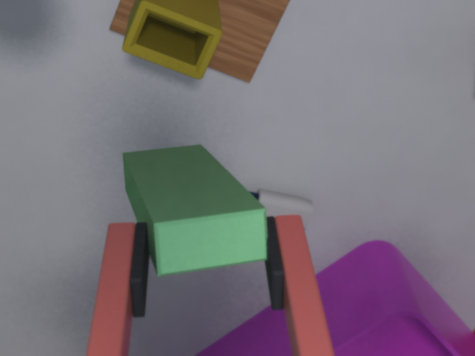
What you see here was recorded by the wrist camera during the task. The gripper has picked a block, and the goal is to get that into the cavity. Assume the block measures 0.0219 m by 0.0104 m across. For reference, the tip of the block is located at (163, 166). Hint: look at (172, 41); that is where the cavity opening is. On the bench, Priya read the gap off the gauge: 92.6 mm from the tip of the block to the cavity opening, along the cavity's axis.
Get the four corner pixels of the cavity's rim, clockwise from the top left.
(148, 13), (209, 37), (195, 67), (135, 45)
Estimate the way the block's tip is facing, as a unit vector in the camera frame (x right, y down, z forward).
[-0.25, -0.11, 0.96]
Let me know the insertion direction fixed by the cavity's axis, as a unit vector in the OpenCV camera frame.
[-0.07, -0.41, 0.91]
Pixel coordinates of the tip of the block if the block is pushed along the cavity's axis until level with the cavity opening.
(170, 44)
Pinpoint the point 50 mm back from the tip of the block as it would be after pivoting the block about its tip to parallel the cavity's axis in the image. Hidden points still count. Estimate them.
(155, 286)
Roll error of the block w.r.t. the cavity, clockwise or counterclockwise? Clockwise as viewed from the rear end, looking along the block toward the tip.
Counterclockwise
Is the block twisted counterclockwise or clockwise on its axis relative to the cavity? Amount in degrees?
Counterclockwise, 25°
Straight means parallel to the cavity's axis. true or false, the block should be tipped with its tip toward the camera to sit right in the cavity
true
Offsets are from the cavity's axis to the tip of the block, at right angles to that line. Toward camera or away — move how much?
1.3 mm toward the camera.
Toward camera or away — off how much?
1.3 mm away from the camera.
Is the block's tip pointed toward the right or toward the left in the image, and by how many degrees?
Toward the left, 9°
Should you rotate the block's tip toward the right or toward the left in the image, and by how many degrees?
Toward the right, 9°
